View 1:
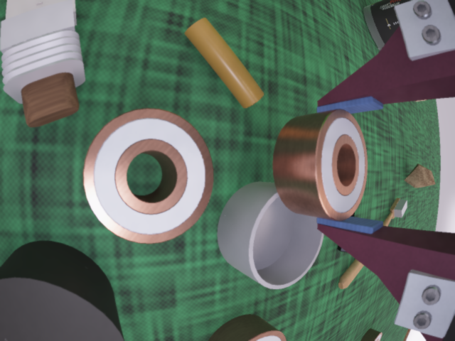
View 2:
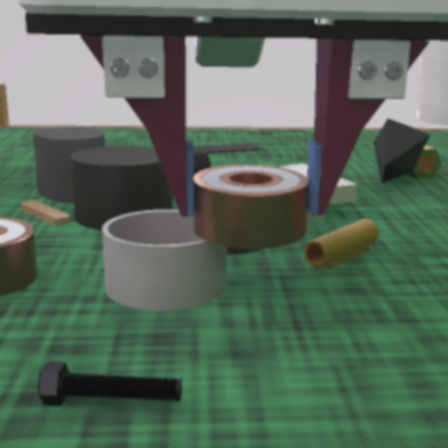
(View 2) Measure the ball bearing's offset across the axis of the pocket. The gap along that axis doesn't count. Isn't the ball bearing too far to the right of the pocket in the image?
Yes

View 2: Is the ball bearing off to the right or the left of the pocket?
It's off to the right.

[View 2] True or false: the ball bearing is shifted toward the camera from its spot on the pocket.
True

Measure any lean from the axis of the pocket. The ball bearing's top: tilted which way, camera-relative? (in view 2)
Toward the camera.

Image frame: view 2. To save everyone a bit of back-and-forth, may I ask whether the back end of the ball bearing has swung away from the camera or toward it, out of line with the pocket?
Toward

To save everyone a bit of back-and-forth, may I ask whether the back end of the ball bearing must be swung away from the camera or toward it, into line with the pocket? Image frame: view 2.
Away
